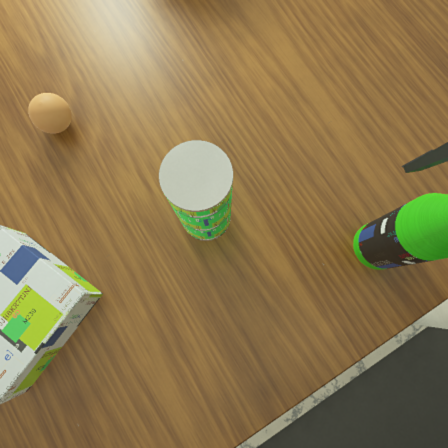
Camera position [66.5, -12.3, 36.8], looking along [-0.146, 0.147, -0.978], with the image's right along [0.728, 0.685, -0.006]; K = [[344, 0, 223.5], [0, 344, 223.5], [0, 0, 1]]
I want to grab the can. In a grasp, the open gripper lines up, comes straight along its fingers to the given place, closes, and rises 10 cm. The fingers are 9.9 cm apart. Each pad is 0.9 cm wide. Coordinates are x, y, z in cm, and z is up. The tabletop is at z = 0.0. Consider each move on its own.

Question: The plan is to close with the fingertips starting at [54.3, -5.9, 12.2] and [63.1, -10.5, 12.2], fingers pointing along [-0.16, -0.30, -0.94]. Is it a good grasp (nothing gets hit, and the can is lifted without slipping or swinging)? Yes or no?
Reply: Yes

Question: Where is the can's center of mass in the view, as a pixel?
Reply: [202, 200]

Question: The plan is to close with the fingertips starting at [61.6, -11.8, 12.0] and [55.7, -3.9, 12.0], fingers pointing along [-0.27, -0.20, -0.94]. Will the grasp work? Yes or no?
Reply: Yes

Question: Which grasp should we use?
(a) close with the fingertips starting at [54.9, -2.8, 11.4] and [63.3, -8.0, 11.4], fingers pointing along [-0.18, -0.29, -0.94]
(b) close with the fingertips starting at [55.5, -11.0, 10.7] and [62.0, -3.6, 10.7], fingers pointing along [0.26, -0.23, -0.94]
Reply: (b)

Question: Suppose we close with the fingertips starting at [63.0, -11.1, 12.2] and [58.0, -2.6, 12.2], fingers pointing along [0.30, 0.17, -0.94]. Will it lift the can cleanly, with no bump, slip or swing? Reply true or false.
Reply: true

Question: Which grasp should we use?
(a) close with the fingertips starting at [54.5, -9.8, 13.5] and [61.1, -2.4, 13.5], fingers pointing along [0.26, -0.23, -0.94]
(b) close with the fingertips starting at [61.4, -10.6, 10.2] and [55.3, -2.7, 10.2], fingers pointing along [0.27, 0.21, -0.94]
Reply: (b)

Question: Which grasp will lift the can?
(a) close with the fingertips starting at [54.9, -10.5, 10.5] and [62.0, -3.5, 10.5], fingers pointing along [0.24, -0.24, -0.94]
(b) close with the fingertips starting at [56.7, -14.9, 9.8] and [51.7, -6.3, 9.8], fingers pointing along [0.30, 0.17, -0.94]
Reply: (a)
